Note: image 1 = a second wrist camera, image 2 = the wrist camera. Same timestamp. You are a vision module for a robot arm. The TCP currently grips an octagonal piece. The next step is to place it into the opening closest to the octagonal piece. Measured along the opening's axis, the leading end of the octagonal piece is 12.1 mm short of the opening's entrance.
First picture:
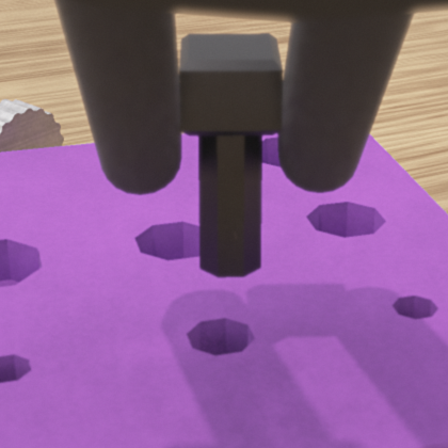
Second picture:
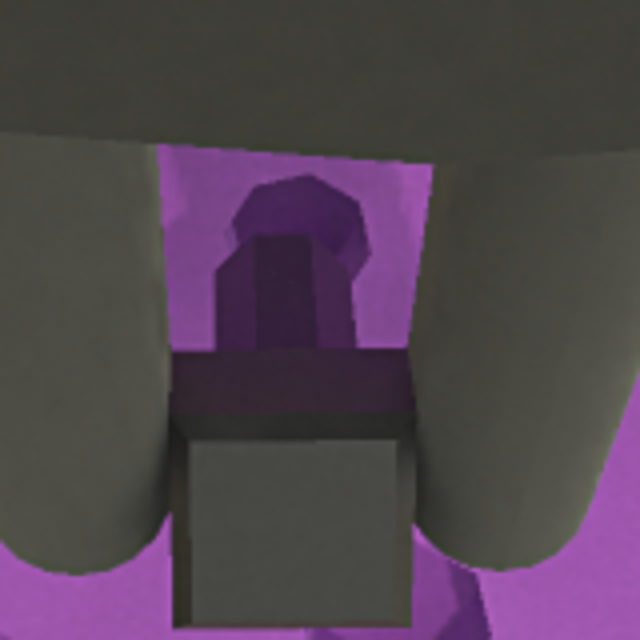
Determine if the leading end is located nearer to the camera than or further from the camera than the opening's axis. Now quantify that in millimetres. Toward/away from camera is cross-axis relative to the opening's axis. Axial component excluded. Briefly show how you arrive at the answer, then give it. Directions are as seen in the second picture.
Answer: The second picture: leading end at [281, 296], opening at [298, 243]
The first picture: leading end at [230, 262], opening at [220, 336]
Let g be the gap along the axis, d the offset away from the second picture's camera, and s the offset to the right in the second picture
s ≈ -1.1 mm
In the second picture it looks 3.0 mm out along the axis: 0.37 g + 0.93 d + 0.01 s = 3.0
In the first picture it looks 9.3 mm out along the axis: 0.84 g + 0.54 d - 0.04 s = 9.3
Solving: g = 12.0 mm, d = -1.5 mm
Answer: Nearer, 1.5 mm
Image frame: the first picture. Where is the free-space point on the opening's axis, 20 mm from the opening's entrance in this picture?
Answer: [220, 201]
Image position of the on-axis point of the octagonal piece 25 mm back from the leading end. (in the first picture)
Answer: [230, 78]
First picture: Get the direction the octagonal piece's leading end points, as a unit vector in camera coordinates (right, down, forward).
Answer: [-0.01, 0.92, 0.40]
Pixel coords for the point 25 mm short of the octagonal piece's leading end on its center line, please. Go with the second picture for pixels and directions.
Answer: [291, 494]
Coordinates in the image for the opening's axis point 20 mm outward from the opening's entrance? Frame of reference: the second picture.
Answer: [306, 378]
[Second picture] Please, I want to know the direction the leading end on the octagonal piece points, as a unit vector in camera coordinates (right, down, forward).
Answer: [-0.05, -0.45, 0.89]
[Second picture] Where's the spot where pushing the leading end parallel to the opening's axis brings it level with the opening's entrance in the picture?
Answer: [278, 219]
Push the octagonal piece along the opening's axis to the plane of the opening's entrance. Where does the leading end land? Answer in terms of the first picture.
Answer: [230, 342]
